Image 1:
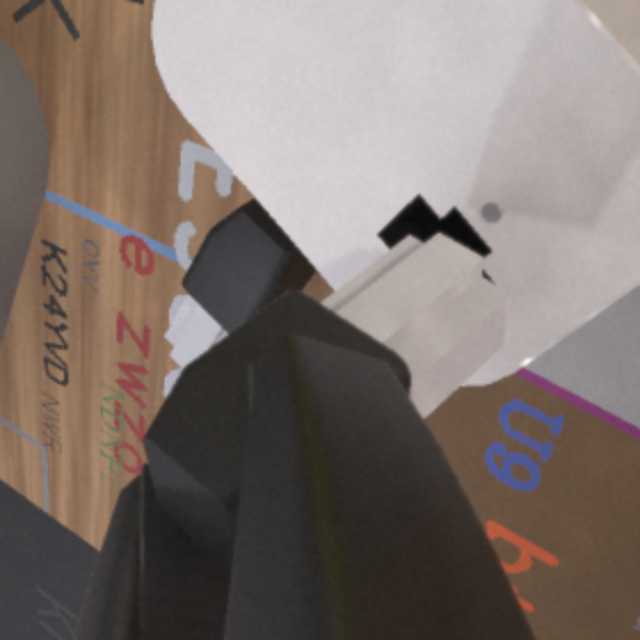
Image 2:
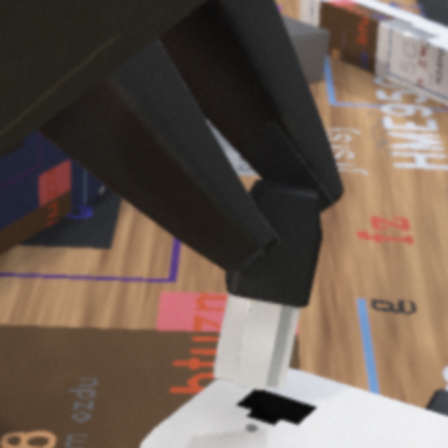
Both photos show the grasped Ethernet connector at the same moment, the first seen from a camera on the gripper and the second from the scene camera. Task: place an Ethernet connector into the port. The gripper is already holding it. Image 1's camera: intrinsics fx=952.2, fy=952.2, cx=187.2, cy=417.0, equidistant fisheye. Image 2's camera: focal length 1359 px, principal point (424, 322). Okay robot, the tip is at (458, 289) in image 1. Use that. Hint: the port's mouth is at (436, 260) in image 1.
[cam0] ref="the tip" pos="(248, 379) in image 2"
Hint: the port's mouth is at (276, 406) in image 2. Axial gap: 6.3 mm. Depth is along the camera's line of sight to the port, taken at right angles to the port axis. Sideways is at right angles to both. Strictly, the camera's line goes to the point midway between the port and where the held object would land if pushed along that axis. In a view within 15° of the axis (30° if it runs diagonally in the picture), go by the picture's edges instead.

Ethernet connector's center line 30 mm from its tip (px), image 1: (220, 485)
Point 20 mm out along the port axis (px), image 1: (330, 342)
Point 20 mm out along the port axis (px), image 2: (282, 303)
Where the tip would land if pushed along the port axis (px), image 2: (247, 411)
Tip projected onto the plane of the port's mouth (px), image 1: (485, 265)

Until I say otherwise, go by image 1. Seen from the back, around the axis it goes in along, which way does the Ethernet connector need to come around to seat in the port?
Clockwise

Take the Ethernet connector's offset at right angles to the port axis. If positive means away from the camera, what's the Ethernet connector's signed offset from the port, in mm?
-4.2 mm

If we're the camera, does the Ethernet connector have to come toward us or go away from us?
away from us

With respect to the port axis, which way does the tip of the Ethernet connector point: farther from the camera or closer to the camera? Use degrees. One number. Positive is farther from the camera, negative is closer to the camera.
-18

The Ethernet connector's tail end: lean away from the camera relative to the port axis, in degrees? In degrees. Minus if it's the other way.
18

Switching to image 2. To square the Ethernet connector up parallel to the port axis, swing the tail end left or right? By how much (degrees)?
Left, 8 degrees

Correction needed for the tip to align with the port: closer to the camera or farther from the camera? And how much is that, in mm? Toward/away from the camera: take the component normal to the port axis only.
Farther, 2.0 mm

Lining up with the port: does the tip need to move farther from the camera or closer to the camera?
Farther
